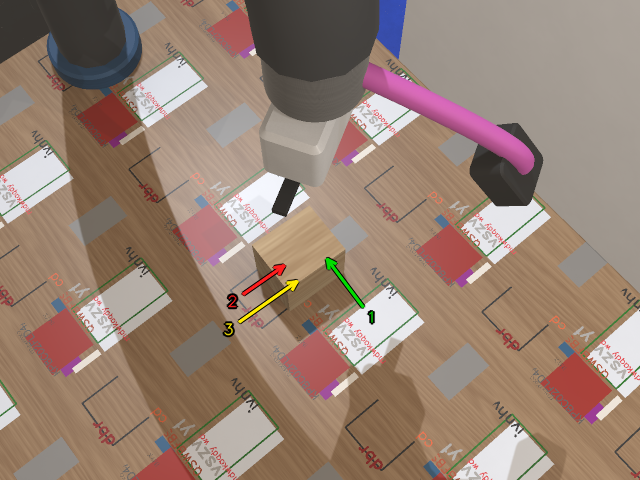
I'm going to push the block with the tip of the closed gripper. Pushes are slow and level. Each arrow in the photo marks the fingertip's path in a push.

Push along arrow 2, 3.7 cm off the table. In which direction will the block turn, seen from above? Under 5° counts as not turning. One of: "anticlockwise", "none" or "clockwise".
none

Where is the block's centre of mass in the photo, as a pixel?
(299, 259)
